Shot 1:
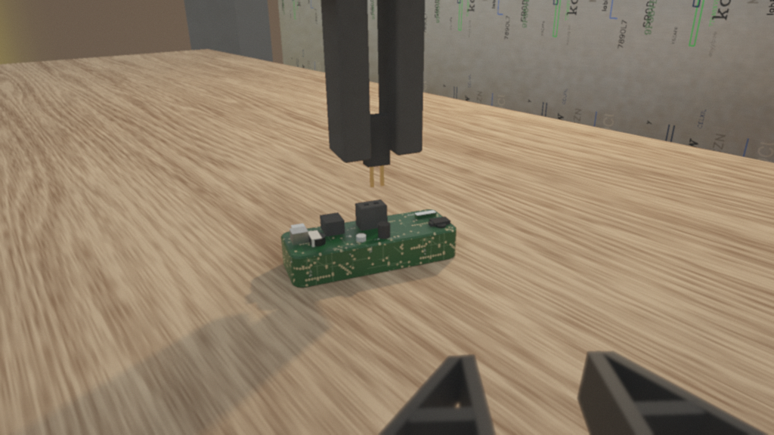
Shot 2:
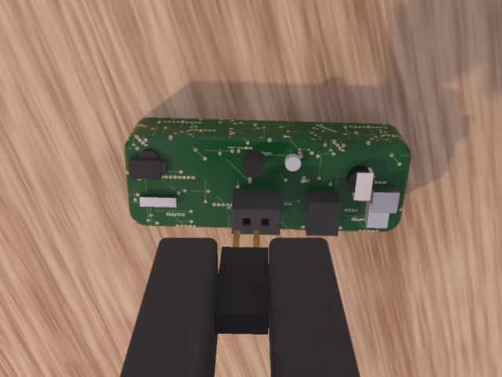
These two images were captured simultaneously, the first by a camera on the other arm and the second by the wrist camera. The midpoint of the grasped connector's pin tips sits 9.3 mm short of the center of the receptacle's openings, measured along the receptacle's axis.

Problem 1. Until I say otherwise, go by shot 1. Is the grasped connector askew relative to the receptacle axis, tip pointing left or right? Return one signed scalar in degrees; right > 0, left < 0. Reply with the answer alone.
0

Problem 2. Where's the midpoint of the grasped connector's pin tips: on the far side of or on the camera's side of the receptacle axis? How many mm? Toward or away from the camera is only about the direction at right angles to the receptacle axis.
camera's side, 1 mm

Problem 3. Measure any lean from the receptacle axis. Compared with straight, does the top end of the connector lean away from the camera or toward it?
away
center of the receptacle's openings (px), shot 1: (371, 203)
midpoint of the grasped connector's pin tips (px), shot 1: (377, 186)
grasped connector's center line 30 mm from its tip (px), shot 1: (375, 121)
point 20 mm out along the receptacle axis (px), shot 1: (370, 163)
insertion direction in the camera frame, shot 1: [0.01, 0.92, 0.39]
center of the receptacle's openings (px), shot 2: (256, 222)
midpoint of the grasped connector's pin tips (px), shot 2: (246, 232)
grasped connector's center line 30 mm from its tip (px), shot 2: (241, 313)
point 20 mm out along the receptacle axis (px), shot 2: (255, 264)
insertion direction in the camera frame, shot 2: [0.01, -0.45, 0.89]
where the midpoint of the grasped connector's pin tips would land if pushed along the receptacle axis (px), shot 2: (247, 214)
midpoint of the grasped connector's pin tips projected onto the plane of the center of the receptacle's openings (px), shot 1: (377, 204)

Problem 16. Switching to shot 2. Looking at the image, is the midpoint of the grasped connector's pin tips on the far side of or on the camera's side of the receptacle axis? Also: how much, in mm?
camera's side, 2 mm

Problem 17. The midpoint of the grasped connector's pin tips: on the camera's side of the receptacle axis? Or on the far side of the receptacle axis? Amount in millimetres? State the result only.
camera's side, 2 mm
